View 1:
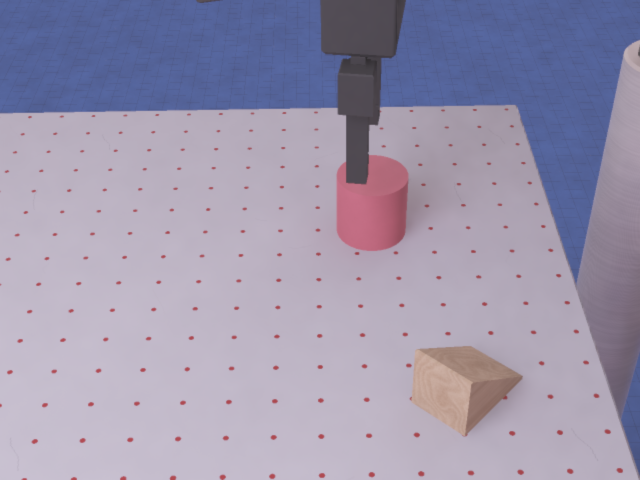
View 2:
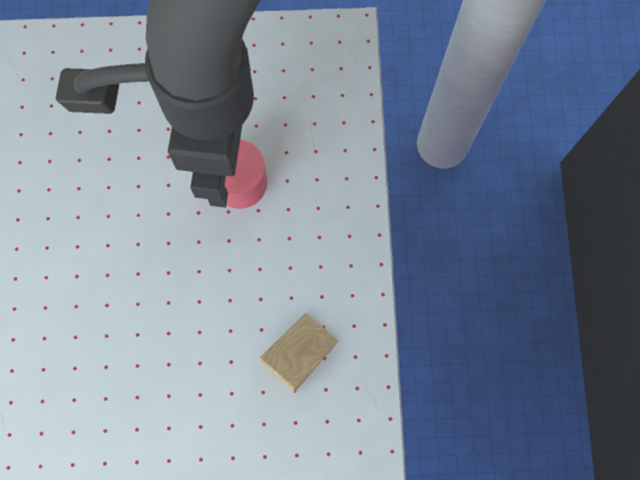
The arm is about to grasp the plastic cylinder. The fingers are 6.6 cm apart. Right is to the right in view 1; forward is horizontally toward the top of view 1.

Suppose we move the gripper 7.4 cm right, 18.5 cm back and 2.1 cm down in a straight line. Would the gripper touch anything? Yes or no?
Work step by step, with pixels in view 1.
Path of the gripper's tip: (363, 148) to (493, 340)
Height above the table: 7.8 cm to 5.7 cm
Nothing is in the way.
Answer: No
